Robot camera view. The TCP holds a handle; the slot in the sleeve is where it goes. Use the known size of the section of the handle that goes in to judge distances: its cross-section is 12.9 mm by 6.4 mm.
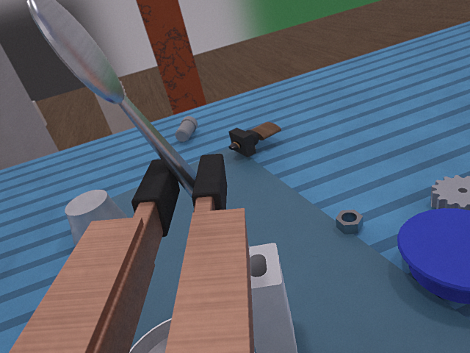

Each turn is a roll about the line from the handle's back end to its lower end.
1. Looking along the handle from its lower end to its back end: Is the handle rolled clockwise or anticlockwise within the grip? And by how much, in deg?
6° clockwise
